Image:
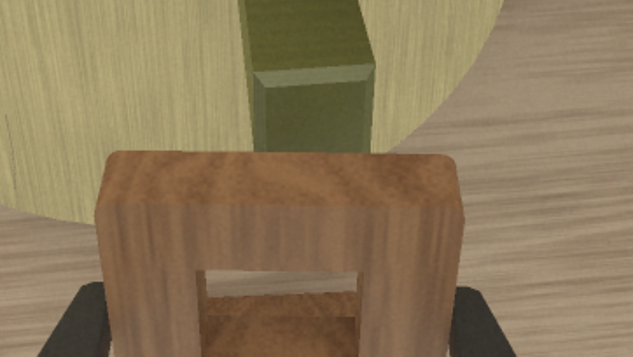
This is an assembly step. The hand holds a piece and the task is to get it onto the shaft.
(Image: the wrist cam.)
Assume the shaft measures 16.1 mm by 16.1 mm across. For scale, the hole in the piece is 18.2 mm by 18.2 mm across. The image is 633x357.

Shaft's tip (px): [315, 121]
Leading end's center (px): [281, 267]
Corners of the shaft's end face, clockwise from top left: [265, 87], [366, 80], [362, 153], [266, 161]
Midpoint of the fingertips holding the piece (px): [280, 296]
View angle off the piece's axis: 51 degrees
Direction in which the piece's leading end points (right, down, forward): [0.01, -0.53, 0.85]
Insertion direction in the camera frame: [-0.11, -0.52, 0.85]
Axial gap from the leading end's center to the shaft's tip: 18.7 mm
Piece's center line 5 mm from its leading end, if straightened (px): [285, 302]
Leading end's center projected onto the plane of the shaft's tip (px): [267, 153]
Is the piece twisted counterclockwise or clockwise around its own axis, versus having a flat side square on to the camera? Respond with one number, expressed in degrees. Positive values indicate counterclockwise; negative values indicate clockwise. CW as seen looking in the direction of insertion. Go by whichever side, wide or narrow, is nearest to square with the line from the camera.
1
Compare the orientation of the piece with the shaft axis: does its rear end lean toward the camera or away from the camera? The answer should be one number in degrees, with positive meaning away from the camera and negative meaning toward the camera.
-1
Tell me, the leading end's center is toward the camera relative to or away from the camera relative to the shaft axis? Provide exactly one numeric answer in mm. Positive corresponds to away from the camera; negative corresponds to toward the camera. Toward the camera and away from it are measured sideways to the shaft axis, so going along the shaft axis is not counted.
4.4
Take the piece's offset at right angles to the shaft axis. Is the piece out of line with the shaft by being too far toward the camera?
No
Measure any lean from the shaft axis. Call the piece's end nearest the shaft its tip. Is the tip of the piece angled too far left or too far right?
Too far right
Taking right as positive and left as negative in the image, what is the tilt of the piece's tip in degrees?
7°
